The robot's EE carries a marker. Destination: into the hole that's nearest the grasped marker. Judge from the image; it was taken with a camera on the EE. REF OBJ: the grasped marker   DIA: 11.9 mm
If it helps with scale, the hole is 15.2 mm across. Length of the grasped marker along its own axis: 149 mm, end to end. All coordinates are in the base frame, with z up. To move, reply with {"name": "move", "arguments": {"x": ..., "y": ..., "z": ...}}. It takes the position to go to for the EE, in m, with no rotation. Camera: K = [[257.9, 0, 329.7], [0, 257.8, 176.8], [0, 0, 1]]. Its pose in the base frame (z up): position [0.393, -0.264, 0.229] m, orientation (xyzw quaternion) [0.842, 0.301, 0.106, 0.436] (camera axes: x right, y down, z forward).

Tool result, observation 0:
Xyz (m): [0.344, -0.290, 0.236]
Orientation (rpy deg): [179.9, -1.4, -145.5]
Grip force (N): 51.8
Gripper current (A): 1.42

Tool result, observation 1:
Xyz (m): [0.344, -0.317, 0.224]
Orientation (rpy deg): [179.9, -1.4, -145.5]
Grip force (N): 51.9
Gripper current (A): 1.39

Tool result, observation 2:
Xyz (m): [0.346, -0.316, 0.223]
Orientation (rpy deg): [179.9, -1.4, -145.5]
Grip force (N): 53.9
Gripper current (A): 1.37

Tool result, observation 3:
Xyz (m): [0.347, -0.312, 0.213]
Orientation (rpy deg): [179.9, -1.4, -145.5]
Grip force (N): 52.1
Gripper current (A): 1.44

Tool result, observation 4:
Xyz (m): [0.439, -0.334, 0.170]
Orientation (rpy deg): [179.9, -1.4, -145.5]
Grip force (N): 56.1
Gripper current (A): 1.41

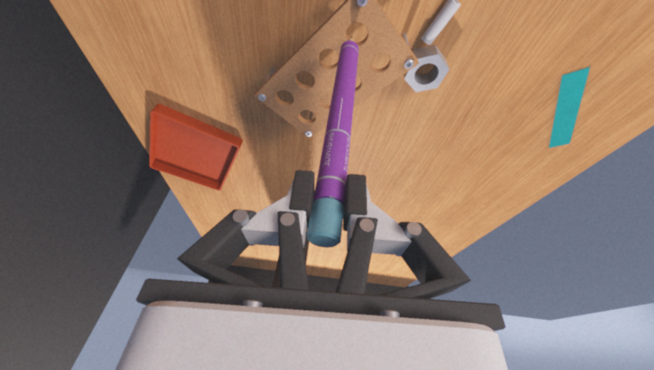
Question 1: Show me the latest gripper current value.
1.41 A

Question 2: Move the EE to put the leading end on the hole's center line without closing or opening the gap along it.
{"name": "move", "arguments": {"x": 0.441, "y": -0.331, "z": 0.170}}
